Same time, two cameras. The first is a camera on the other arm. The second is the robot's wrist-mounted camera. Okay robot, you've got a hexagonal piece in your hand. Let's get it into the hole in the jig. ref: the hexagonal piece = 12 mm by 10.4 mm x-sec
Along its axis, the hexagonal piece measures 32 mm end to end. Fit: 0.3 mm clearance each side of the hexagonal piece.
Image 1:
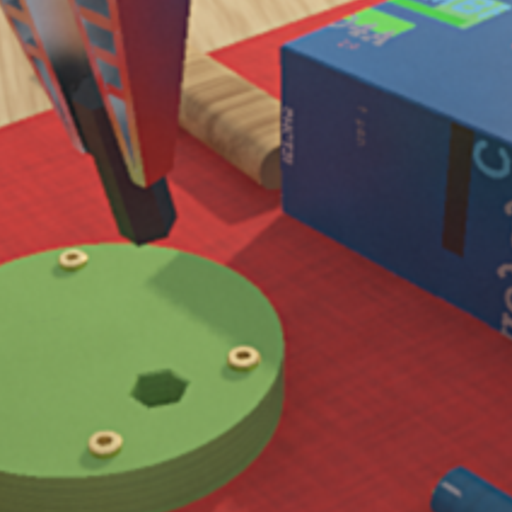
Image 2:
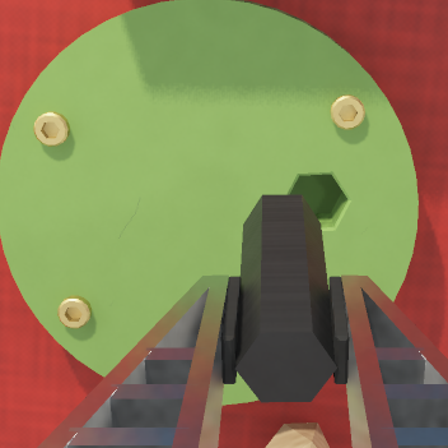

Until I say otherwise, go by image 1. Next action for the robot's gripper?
Tilt the hexagonal piece's rear end 10.4 degrees right and 8.9 degrees away from the camera, pivoting on its tip. Turn it 3.3 degrees counterclockwise, as seen from its rear end. Shift the hexagonal piece 0.9 mm left and 8.9 mm toward the camera. Then guide it straight in.
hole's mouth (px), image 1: (158, 387)
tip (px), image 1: (148, 225)
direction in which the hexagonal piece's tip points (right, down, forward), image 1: [0.28, 0.63, 0.73]
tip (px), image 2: (282, 224)
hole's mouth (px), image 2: (316, 202)
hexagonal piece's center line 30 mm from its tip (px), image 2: (285, 354)
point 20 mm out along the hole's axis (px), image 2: (321, 234)
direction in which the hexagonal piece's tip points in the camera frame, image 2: [-0.02, -0.44, 0.90]
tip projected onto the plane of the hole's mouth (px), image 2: (282, 173)
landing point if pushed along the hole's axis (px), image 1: (160, 361)
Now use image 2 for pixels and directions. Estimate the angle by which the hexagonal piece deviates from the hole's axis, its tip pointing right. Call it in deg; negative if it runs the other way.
-1.1
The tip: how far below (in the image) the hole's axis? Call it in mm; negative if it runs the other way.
-5.9
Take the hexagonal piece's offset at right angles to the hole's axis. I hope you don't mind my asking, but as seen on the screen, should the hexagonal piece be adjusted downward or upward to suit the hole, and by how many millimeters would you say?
Downward, 5.9 mm
